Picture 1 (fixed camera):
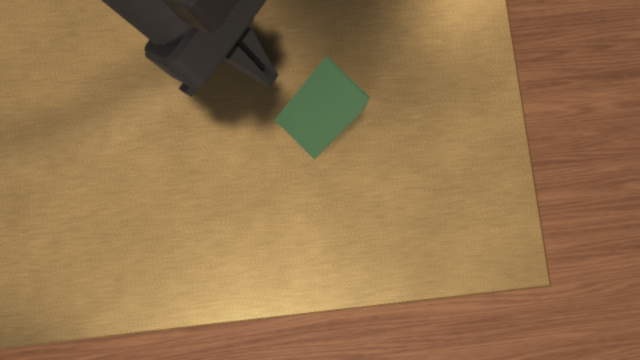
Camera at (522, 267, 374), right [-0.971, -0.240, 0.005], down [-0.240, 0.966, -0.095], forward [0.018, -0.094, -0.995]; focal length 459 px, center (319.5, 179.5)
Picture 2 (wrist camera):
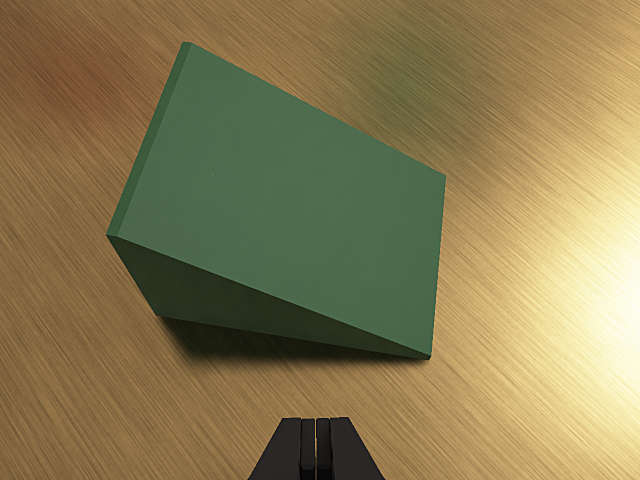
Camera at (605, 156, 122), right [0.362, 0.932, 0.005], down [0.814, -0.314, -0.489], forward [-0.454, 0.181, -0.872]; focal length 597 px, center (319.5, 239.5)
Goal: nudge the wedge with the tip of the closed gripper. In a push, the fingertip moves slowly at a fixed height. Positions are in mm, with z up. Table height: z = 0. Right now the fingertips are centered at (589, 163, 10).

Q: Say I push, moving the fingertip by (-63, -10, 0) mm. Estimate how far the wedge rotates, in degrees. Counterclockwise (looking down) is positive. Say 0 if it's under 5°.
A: -34
